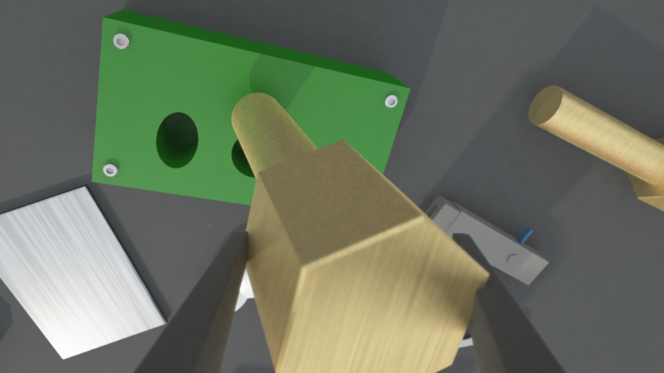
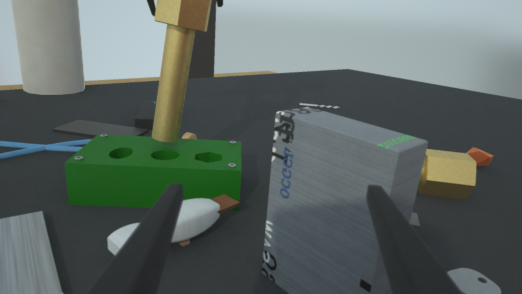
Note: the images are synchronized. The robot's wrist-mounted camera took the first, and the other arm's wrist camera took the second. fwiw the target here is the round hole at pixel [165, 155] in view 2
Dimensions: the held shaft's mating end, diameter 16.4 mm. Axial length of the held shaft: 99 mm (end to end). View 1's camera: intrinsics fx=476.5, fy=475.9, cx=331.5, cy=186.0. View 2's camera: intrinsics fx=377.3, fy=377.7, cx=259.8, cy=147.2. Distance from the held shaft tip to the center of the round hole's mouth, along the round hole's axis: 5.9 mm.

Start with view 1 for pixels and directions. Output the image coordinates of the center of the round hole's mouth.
x=256, y=154
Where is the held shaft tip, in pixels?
x=257, y=118
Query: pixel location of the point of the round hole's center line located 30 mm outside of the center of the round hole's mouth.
x=259, y=193
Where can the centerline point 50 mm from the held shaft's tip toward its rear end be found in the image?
x=297, y=180
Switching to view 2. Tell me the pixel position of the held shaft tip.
x=165, y=138
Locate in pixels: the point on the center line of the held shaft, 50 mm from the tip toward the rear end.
x=176, y=58
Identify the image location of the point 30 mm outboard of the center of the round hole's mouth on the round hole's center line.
x=164, y=106
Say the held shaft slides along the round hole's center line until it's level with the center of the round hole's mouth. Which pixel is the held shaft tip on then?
x=165, y=146
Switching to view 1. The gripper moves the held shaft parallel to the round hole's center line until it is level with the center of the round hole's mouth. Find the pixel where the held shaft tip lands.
x=257, y=113
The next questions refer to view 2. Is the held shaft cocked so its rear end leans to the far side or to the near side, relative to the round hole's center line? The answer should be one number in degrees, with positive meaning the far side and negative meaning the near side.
1
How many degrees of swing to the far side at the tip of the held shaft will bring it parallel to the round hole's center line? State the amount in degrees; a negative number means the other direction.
1
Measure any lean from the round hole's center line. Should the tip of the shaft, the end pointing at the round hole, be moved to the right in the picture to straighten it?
Yes
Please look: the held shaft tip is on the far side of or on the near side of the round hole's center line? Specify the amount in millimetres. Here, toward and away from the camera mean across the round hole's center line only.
far side, 15 mm
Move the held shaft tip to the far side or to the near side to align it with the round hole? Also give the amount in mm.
near side, 15 mm
